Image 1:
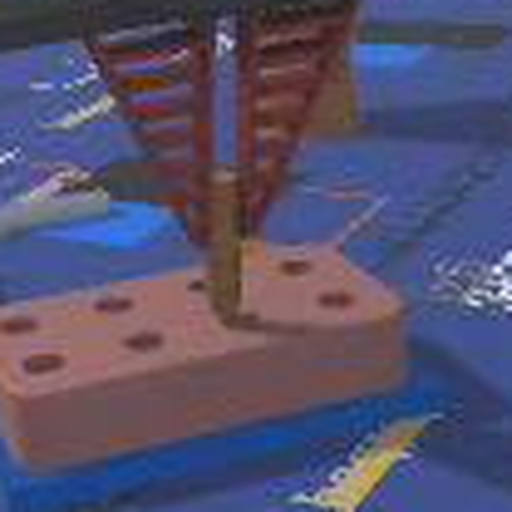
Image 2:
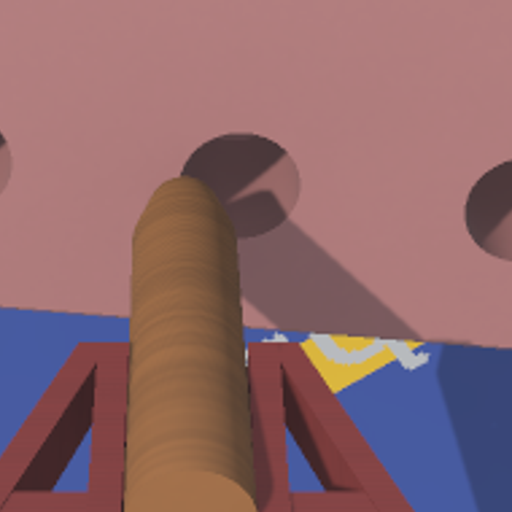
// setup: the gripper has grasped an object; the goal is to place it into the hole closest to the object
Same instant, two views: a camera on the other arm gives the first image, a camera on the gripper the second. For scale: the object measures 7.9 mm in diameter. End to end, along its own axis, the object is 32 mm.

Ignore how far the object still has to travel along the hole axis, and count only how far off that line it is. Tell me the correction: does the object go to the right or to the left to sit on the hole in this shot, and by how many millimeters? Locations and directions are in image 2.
To the right, 4.5 millimeters
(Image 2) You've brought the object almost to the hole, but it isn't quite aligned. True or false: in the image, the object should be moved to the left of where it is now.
False
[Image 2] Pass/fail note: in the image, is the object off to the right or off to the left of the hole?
Off to the left
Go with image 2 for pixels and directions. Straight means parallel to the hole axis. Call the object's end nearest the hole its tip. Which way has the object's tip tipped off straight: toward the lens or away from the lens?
Toward the lens, by 2°.
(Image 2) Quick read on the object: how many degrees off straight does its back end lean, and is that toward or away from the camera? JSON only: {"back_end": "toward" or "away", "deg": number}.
{"back_end": "away", "deg": 2}
